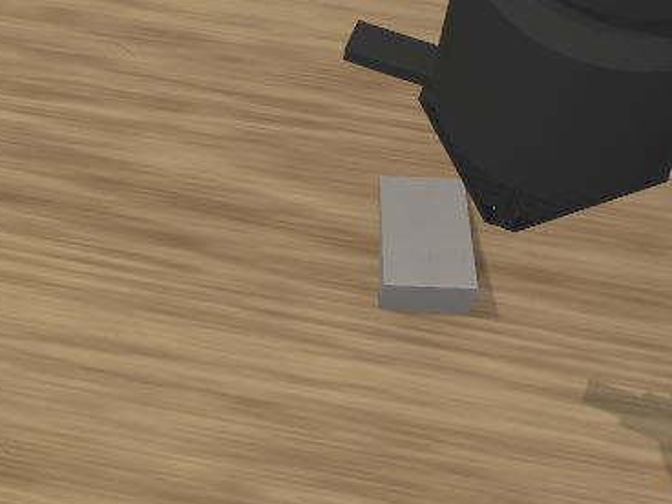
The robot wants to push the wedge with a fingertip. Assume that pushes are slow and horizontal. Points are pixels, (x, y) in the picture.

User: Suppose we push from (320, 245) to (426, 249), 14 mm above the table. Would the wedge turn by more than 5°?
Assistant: No.
